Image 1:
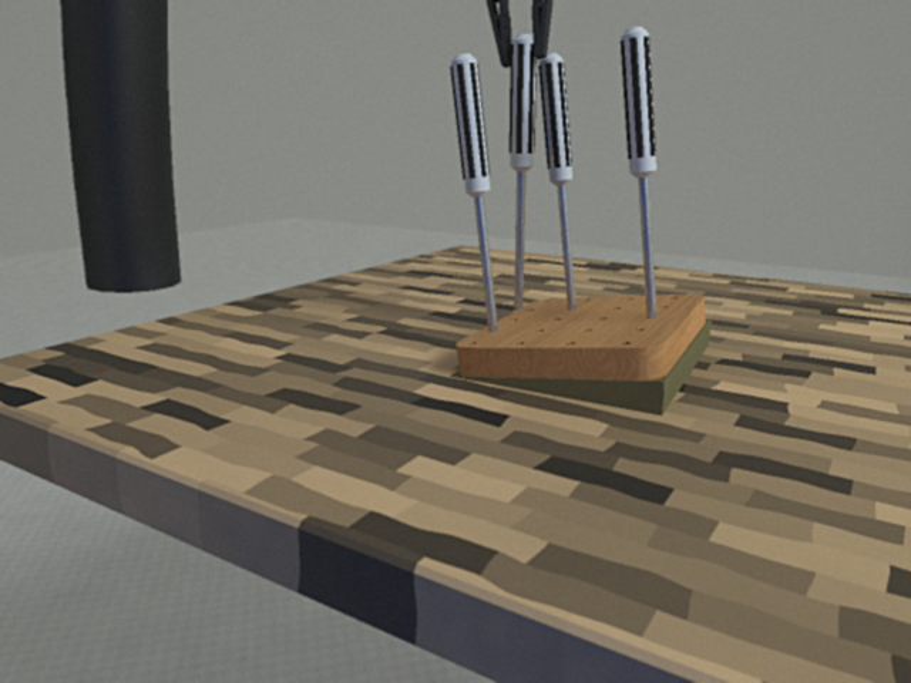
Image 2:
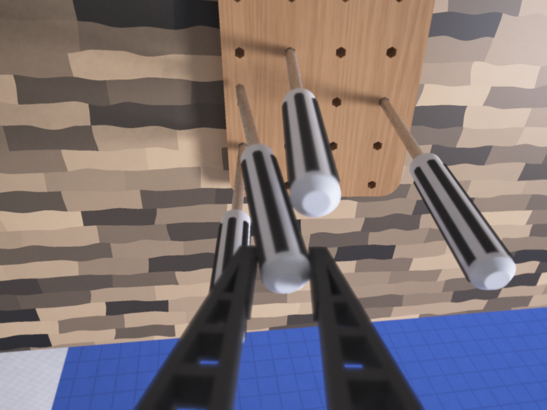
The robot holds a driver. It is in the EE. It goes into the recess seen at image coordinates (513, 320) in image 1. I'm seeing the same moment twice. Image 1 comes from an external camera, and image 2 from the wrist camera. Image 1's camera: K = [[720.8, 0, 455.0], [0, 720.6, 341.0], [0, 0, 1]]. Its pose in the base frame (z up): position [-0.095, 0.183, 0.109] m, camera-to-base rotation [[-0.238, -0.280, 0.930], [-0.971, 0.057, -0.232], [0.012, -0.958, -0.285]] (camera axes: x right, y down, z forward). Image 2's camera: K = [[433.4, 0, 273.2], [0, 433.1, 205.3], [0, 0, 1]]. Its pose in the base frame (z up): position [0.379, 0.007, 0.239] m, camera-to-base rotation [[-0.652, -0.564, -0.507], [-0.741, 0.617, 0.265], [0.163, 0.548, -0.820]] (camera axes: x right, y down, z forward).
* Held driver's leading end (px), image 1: [518, 308]
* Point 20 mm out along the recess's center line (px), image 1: [509, 286]
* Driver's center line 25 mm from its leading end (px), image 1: [519, 267]
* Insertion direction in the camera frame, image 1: [0.12, 0.97, 0.22]
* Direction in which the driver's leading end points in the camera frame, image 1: [0.00, 0.96, 0.28]
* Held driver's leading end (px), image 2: [239, 88]
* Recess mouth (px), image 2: [241, 102]
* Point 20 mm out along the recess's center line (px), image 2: [239, 116]
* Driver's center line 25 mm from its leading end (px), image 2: [243, 104]
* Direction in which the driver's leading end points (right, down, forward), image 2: [-0.15, -0.55, 0.82]
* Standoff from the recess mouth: 5 mm
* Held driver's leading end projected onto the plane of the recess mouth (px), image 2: [240, 85]
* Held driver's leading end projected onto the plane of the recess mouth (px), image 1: [519, 316]

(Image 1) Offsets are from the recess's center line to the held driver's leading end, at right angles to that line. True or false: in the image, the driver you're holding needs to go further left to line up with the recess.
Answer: True

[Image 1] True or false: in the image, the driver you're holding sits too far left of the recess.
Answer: False

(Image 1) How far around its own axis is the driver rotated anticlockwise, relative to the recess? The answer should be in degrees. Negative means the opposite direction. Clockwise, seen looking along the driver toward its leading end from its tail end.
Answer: 0

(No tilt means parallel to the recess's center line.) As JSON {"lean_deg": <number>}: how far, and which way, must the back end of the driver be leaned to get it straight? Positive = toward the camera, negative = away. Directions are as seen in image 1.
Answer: {"lean_deg": -3}

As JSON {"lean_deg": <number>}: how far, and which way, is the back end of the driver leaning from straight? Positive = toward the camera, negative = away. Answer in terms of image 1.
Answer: {"lean_deg": 3}

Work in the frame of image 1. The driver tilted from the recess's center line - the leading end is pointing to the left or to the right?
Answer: Left

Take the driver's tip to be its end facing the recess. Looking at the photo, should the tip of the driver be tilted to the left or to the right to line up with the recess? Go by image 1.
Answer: To the right.

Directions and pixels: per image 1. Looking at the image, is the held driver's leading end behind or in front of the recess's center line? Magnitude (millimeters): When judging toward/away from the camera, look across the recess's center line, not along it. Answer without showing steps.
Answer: 9 mm behind

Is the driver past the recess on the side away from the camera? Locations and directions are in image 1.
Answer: Yes
